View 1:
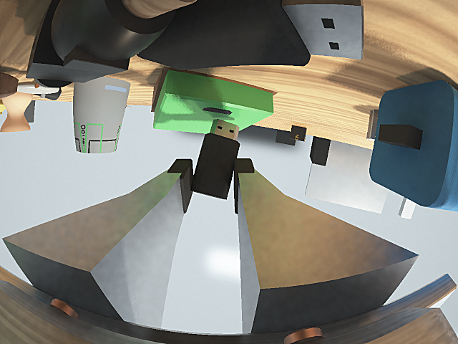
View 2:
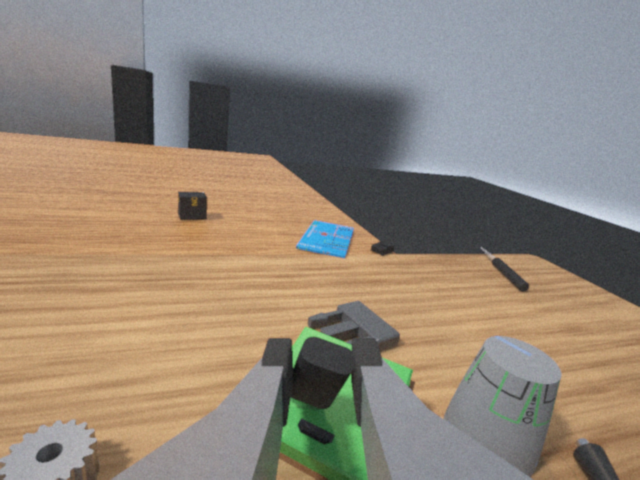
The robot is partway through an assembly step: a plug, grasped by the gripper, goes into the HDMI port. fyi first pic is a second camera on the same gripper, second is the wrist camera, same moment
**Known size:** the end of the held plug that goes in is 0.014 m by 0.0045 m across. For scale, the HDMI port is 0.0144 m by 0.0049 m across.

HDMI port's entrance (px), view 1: (218, 110)
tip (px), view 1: (226, 123)
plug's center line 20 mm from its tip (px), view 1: (217, 160)
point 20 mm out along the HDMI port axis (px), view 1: (217, 152)
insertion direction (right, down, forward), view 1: [0.00, -1.00, 0.08]
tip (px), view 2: (305, 401)
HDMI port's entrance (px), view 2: (314, 432)
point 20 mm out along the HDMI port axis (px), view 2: (314, 405)
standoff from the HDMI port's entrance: 2.9 mm
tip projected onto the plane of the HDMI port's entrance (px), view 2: (305, 405)
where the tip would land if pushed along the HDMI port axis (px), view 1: (226, 118)
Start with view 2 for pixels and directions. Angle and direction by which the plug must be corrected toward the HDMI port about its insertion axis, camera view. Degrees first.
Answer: 13° clockwise
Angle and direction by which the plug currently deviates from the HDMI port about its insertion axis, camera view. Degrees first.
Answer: 13° counterclockwise
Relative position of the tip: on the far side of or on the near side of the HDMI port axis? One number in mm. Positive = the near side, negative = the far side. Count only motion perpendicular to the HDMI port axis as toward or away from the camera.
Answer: -10.5
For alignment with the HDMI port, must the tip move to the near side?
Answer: yes
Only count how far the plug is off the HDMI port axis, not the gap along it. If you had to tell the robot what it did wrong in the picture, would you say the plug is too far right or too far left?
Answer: I'd say it's too far left.
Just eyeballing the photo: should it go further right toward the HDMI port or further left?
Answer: It should go further right.
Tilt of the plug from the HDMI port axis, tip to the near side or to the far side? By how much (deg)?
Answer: 7° to the far side
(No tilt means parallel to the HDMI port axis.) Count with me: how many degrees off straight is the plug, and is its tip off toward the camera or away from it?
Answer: 7 degrees, away from the camera.
